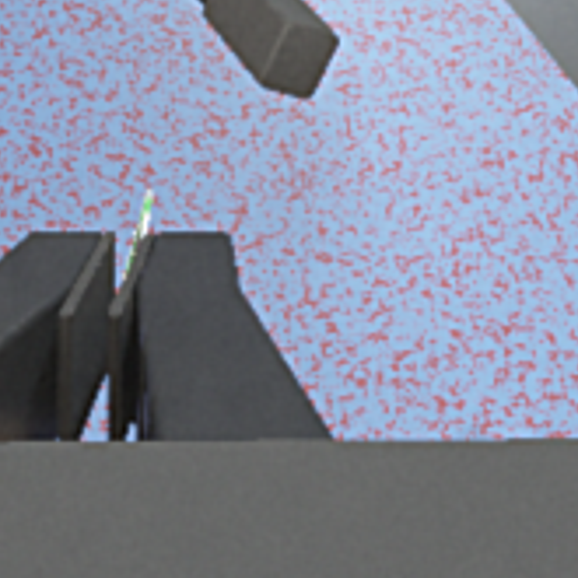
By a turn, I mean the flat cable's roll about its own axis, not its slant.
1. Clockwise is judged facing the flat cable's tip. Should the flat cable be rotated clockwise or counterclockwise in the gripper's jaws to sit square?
Clockwise
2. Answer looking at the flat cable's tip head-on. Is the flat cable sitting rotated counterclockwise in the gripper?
Yes
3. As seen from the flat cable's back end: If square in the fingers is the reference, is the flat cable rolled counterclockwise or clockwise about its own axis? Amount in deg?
14.7 degrees clockwise
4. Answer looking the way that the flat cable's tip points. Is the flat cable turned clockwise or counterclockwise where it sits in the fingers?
Clockwise
